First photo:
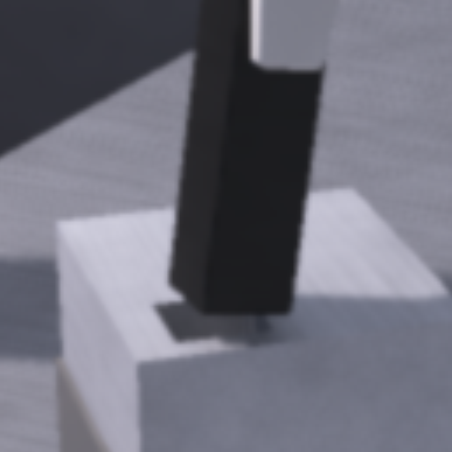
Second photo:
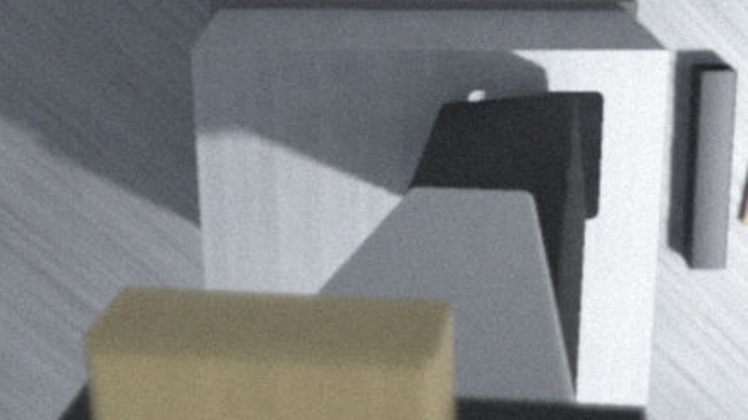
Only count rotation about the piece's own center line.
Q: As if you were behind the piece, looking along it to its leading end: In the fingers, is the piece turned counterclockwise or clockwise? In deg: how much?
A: counterclockwise, 6 degrees
